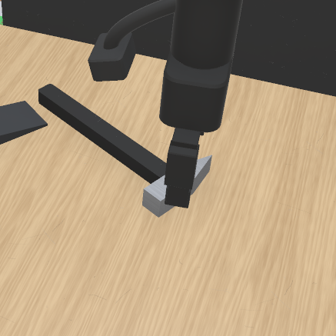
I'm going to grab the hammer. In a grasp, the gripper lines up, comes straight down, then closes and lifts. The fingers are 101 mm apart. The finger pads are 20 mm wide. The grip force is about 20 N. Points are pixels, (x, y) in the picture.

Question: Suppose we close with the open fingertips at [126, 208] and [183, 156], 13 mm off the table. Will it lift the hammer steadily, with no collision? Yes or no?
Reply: Yes
